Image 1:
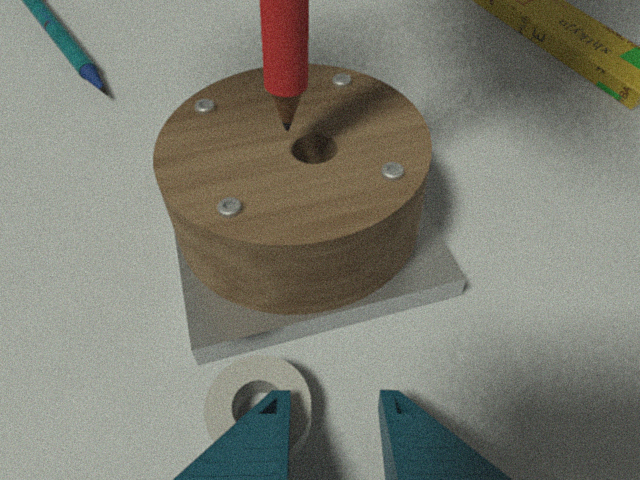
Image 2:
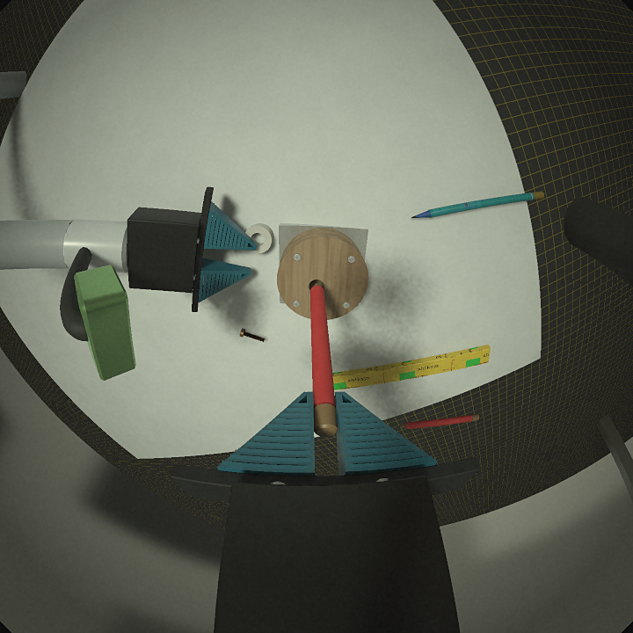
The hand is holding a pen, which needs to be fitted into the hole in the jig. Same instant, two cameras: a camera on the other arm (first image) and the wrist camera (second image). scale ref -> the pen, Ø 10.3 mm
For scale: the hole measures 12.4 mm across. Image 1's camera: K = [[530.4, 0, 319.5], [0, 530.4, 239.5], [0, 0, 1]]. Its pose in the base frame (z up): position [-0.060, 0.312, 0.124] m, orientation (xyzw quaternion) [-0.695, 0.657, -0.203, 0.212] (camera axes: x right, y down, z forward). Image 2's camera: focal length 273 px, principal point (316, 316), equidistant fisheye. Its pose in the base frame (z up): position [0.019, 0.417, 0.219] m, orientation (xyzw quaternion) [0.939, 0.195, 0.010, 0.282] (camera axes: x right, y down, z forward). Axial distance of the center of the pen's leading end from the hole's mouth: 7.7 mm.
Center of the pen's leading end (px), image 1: (287, 130)
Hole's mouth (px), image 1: (314, 146)
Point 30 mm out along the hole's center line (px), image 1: (309, 41)
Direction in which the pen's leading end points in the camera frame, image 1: [-0.03, 0.67, 0.74]
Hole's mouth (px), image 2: (316, 286)
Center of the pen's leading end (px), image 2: (316, 283)
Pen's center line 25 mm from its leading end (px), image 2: (317, 300)
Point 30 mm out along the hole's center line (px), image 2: (317, 305)
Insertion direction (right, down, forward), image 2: [-0.02, -0.54, 0.84]
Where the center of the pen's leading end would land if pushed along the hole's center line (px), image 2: (316, 279)
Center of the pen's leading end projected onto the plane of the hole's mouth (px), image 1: (289, 153)
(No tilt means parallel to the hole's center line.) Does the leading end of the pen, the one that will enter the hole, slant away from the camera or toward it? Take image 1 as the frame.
toward
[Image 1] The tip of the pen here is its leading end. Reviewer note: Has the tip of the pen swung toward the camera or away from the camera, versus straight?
The tip has swung 2° toward the camera.
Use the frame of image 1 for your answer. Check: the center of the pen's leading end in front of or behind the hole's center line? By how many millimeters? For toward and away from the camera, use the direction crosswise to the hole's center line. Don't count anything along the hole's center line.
In front, 2.0 mm
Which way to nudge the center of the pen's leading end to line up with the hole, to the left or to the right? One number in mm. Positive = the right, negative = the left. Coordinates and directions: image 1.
6.7
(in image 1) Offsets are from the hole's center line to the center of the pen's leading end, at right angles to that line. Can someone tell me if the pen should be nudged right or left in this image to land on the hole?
It should be nudged right.
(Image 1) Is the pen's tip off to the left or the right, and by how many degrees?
The left, 3°
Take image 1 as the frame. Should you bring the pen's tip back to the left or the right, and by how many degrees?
The right, 3°
